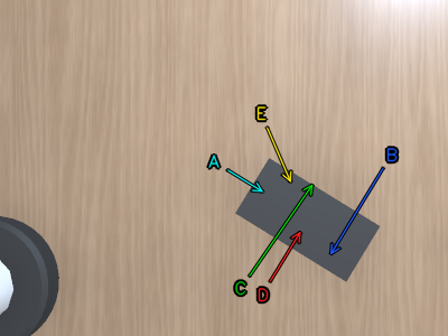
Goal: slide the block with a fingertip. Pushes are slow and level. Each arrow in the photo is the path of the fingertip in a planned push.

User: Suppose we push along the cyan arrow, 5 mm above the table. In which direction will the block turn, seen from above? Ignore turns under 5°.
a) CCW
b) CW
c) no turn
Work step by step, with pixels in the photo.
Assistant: The push goes from (227, 170) to (262, 191).
In the photo, it goes mostly right.
The center of mass is at (305, 218).
The push's line passes through the center of mass.
Pushing right, through the center of mass, slides it with almost no turn.
Answer: c
